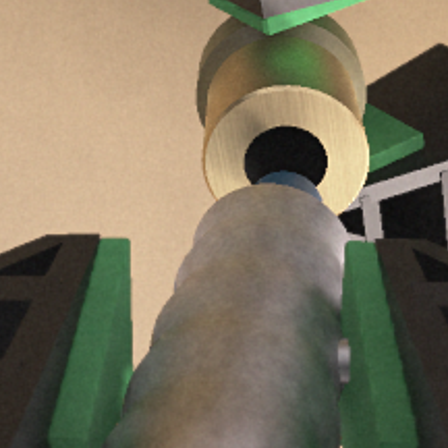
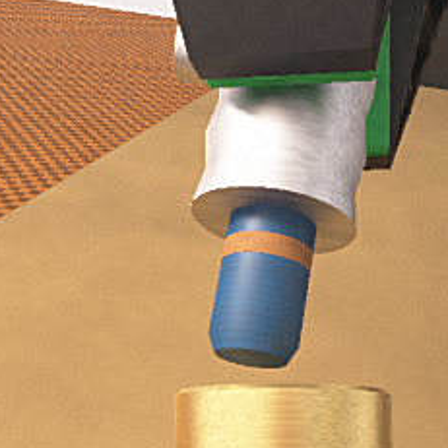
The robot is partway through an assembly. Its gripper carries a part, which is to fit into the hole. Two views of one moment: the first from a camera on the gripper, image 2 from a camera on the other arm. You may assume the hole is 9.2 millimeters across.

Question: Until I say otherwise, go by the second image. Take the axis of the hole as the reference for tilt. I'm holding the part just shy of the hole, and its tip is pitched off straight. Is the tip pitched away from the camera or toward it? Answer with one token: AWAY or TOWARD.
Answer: TOWARD
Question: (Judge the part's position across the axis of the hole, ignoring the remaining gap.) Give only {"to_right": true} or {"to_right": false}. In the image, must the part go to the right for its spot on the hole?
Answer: {"to_right": true}
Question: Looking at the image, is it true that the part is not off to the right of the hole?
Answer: Yes
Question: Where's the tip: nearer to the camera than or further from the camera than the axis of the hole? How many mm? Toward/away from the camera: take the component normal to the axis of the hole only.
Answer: further, 0.4 mm
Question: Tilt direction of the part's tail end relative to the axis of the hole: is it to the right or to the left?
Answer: right
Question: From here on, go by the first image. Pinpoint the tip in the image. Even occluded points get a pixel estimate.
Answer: (287, 200)
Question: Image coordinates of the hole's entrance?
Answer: (285, 163)
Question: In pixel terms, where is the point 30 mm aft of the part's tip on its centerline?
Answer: (244, 371)
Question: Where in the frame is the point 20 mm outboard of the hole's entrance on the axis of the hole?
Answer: (293, 278)
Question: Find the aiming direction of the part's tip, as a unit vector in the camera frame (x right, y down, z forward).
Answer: [0.14, -0.23, 0.96]
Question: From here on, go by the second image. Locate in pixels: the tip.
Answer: (250, 358)
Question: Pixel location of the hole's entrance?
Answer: (283, 392)
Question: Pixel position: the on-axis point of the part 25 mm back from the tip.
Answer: (292, 109)
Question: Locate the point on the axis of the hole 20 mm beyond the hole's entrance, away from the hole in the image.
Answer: (283, 171)
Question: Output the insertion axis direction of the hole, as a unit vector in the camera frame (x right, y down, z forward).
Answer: [0.00, 0.97, -0.22]
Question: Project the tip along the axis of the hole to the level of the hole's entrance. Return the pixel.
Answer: (250, 392)
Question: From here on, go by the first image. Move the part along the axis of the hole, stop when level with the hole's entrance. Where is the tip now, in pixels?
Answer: (286, 185)
